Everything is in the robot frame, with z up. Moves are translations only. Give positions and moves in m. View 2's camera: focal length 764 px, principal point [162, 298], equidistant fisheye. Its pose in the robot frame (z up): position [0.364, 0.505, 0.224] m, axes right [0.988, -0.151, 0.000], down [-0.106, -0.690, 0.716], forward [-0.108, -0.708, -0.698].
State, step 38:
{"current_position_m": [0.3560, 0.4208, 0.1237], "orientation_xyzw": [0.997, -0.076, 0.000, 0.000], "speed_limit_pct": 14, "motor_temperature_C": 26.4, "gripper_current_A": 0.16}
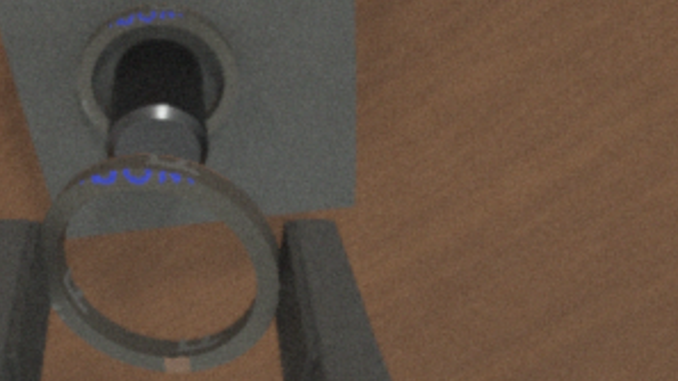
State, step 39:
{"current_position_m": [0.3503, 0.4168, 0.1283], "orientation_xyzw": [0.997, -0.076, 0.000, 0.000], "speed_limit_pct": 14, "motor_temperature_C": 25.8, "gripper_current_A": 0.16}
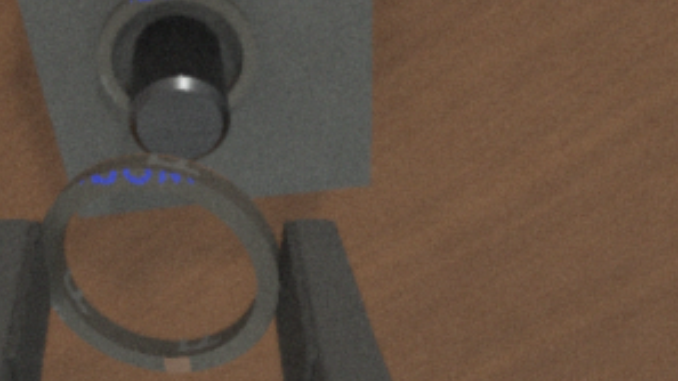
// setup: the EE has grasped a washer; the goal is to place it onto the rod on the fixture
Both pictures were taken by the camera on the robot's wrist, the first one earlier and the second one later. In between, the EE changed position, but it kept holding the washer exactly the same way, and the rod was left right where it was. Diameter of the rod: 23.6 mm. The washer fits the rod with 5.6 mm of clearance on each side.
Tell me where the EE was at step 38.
[0.3560, 0.4208, 0.1237]
